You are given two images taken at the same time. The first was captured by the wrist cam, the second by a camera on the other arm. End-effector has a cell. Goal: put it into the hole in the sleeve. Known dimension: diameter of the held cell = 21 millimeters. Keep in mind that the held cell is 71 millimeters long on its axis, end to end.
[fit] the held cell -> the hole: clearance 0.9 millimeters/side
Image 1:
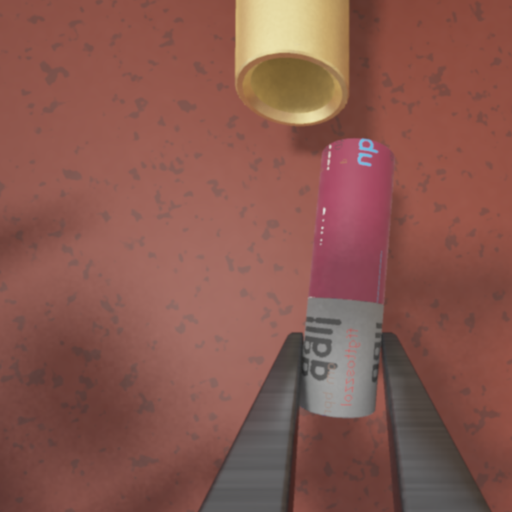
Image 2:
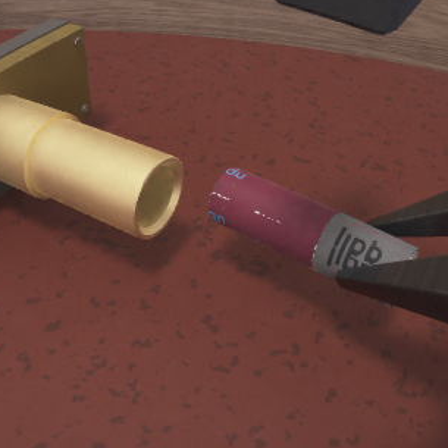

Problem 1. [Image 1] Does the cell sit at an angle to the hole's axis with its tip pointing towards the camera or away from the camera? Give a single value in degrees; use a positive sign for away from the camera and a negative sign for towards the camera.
+2

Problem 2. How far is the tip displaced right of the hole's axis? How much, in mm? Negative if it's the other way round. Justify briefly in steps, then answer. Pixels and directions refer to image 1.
Tip at [358, 158], hole at [293, 95]
Gap along the axis ≈ 15.1 mm
Pushed straight in, it lands at [358, 106]
Its miss has a component of 64.7 px right
Scale that way ≈ 3.55 px/mm
Offset = 64.7 / 3.55 = 18.2 mm
Answer: +18.2

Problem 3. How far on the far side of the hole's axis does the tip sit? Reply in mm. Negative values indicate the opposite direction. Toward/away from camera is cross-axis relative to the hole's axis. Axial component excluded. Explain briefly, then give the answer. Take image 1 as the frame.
Image 1: tip at [358, 158], hole at [293, 95]
Image 2: tip at [225, 194], hole at [160, 198]
Let g be the gap along the axis, d the offset away from image 1's camera, and s the offset to the right in image 1
s ≈ 18.2 mm
In image 1 it looks 13.9 mm out along the axis: 0.83 g + 0.55 d - 0.06 s = 13.9
In image 2 it looks -10.4 mm across the axis (down is positive): 0.68 d - 0.74 s = -10.4
Solving: g = 15.1 mm, d = 4.5 mm
Answer: +4.5

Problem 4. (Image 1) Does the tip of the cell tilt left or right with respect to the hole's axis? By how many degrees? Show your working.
Tip at [358, 158]
50 mm back along its center line: [343, 332]
If it were straight, that would be at [358, 332]
The difference has a component of 16.3 px left
At about 3.57 px/mm, that's 16.3 / 3.57 = 4.6 mm
Its rear end leans asin(4.6 / 50) = 5° that way, so its tip points right
Answer: 5 deg right

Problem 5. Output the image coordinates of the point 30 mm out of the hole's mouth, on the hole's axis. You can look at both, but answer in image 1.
[292, 203]

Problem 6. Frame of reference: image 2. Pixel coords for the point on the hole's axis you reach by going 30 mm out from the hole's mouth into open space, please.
[236, 231]

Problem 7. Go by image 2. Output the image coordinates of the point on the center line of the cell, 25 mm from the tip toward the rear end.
[285, 221]

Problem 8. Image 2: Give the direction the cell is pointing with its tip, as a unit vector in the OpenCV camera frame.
[-0.81, -0.44, 0.40]

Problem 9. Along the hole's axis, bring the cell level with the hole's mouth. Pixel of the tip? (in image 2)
[189, 180]

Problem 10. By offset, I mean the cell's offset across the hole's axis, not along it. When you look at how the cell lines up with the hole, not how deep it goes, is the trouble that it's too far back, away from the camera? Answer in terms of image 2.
Yes

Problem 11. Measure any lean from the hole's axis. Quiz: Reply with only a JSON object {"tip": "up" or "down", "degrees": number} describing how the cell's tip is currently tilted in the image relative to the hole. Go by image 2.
{"tip": "up", "degrees": 2}
